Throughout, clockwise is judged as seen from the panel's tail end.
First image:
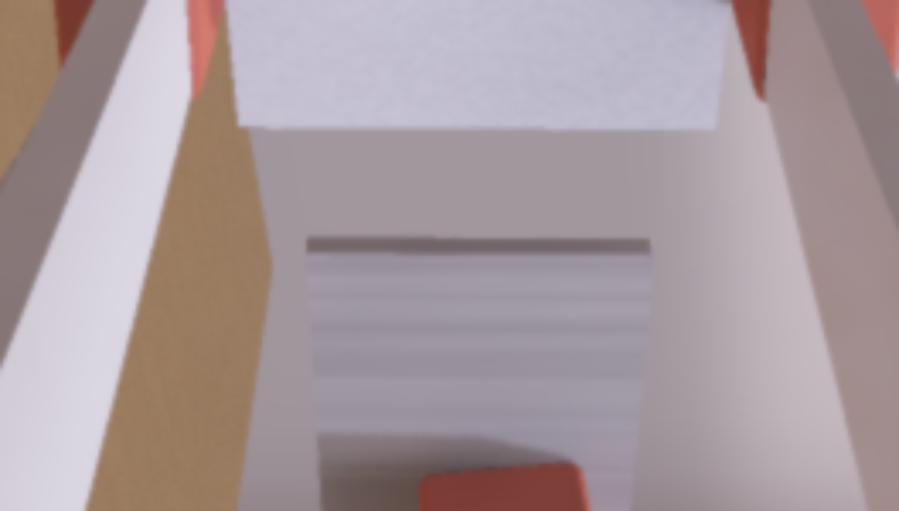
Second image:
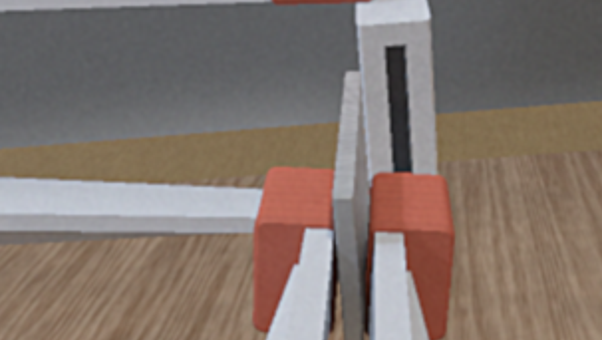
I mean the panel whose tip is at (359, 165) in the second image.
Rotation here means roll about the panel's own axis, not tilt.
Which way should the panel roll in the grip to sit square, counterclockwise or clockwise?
Clockwise
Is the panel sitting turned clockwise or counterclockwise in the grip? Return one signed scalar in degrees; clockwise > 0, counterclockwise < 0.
-6
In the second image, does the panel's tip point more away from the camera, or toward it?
Away
